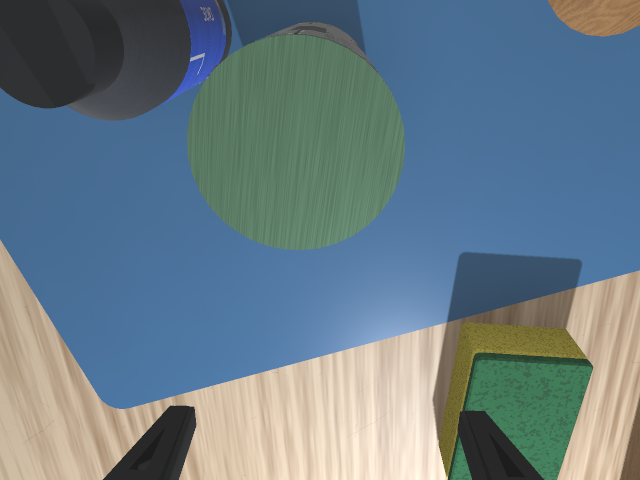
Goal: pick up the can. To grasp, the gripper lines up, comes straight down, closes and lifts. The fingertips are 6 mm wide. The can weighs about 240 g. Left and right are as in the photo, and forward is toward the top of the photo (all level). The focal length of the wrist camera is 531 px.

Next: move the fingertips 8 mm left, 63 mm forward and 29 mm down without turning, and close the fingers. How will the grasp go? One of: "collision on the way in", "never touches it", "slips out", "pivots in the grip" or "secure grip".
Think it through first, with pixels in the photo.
Open fingertips: [167, 142] and [426, 145]
Their height above the table: 127 mm
Way in: clear.
The fingers overlap it by 7 mm from their tips.
Width at the pads: 52 mm
Once gripped, the pads press on it head-on.
Weight: about 240 g
Center of mass: [307, 105], 0 mm horizontally from the middle of where it's gripped
The pads can hold that.
Answer: secure grip

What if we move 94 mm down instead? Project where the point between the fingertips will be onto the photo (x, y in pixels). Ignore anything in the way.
[328, 257]
